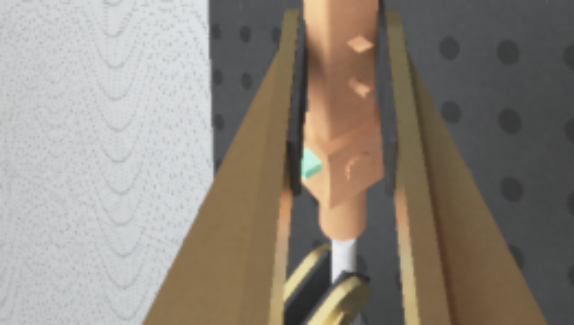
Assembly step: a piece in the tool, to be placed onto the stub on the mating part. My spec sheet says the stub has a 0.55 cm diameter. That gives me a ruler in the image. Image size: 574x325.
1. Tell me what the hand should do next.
It's lined up and straight, so guide it straight on.
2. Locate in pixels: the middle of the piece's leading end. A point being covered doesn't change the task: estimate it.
(343, 221)
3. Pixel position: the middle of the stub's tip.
(343, 237)
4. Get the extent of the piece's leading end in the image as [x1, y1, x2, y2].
[320, 203, 365, 241]
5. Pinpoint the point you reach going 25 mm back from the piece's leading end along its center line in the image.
(342, 143)
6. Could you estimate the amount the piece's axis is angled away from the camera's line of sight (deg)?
37
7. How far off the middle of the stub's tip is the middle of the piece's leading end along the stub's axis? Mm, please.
5.4 mm
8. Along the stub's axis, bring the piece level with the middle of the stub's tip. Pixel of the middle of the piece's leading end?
(343, 237)
